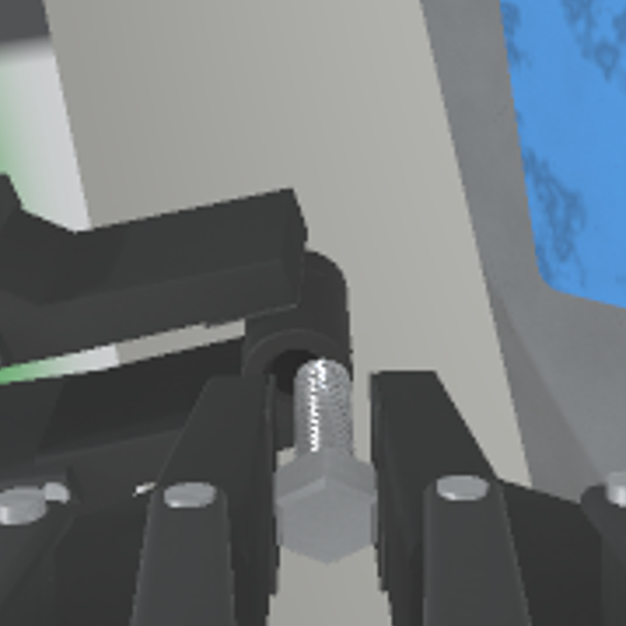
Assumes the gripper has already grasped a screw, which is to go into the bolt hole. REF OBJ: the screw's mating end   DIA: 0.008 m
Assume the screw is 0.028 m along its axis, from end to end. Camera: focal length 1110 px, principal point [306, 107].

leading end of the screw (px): [322, 379]
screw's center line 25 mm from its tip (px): [326, 510]
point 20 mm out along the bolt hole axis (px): [297, 470]
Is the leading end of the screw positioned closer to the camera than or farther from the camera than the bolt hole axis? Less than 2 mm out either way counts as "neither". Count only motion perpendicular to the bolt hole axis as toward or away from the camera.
closer
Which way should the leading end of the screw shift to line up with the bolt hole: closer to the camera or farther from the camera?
farther
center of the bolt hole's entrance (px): [297, 376]
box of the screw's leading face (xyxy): [296, 358, 348, 400]
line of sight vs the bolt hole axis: 39 deg
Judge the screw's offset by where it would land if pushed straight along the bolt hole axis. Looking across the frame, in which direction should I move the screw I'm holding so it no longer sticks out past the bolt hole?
To the left.
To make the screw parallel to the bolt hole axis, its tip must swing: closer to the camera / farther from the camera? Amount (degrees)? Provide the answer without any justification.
0 deg
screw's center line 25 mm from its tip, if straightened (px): [326, 510]
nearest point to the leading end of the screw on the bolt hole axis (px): [297, 412]
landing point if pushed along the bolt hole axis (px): [321, 344]
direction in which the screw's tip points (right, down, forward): [-0.01, -0.42, 0.91]
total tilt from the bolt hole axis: 0 deg
